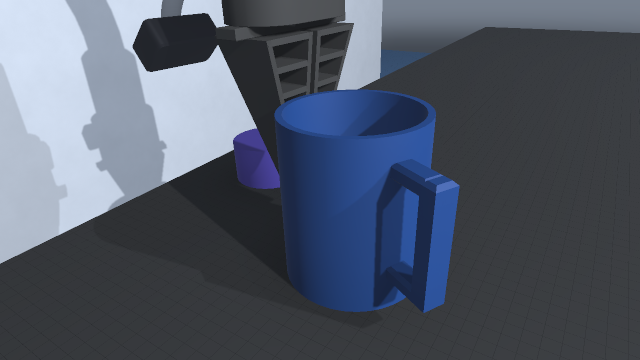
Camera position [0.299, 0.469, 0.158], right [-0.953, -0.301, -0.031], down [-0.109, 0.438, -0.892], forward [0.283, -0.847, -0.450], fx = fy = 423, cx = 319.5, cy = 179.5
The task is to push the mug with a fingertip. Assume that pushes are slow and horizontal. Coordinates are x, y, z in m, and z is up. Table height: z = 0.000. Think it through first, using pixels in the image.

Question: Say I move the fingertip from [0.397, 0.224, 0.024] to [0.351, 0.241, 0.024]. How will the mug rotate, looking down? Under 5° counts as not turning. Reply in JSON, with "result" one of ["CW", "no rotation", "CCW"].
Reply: Center of mass: [359, 209]
Path: [297, 181] to [356, 201]
Looking along the push, its line passes 0.030 m left of the center of mass.
Pushing on the left turns it clockwise.
Answer: {"result": "CW"}
